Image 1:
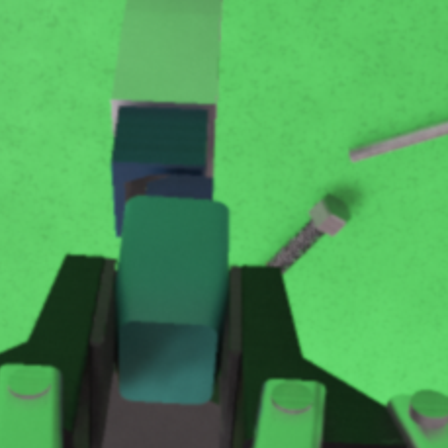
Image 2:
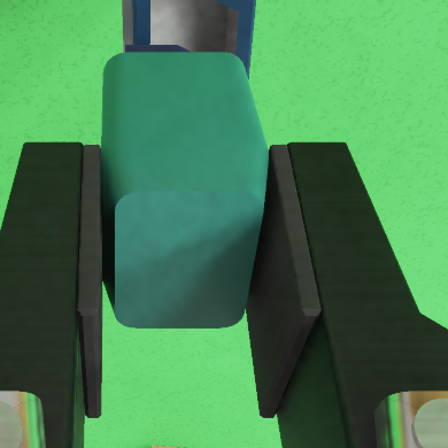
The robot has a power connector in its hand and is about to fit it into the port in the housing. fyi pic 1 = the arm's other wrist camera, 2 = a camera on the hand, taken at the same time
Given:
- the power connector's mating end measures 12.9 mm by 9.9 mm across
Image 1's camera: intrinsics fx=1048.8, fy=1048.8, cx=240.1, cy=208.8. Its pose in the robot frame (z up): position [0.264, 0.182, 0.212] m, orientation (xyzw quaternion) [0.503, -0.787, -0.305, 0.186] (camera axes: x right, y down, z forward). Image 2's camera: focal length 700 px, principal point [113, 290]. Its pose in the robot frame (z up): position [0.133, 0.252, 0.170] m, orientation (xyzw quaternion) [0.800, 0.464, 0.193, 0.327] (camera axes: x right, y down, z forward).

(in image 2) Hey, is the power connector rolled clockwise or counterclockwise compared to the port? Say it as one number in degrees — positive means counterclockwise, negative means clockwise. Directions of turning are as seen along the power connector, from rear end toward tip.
-2
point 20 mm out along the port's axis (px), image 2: [210, 127]
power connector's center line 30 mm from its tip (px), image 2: [183, 261]
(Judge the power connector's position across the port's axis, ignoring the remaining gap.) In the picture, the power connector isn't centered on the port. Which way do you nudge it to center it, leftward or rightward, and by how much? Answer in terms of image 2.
Rightward, 4.1 mm
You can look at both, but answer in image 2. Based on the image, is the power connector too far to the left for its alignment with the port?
Yes
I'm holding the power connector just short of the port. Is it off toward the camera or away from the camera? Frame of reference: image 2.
It's off away from the camera.
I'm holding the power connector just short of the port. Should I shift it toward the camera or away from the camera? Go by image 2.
I should shift it toward the camera.
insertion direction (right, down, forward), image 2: [0.00, -0.63, 0.77]
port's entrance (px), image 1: [158, 204]
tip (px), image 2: [165, 95]
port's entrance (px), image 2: [192, 52]
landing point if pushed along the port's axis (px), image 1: [180, 189]
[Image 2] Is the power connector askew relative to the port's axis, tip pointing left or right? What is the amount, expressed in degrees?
right, 1 deg
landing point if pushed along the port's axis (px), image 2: [163, 83]
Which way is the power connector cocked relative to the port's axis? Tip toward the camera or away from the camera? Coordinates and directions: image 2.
toward
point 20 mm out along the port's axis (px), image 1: [148, 306]
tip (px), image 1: [179, 206]
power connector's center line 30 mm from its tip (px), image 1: [167, 360]
